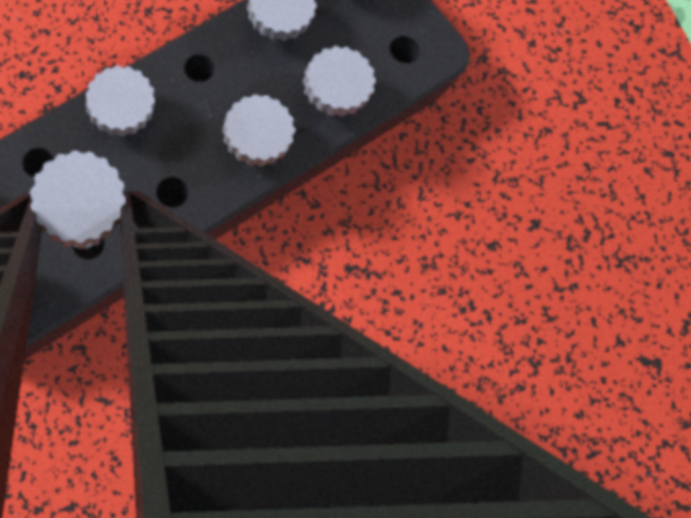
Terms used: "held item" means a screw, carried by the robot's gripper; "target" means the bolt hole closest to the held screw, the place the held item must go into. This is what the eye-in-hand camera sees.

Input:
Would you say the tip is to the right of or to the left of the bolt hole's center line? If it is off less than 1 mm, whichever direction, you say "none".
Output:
none
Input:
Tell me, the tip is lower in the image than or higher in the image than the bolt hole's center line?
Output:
lower
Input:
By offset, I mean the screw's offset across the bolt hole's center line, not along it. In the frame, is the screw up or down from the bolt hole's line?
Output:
It's down from the line in the frame.
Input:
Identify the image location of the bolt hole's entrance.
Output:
[88, 243]
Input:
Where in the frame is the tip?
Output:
[83, 232]
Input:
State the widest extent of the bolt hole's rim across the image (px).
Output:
33 px
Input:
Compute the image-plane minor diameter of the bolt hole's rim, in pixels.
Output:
32 px
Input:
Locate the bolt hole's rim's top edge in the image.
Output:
[88, 227]
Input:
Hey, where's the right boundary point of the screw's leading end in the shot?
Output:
[99, 232]
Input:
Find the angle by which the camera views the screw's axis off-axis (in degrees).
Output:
13.3 degrees
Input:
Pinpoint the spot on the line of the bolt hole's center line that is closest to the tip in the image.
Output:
[83, 208]
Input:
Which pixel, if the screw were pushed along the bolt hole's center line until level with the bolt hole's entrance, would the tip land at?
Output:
[88, 264]
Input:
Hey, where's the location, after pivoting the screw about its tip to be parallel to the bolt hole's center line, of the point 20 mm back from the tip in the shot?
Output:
[78, 202]
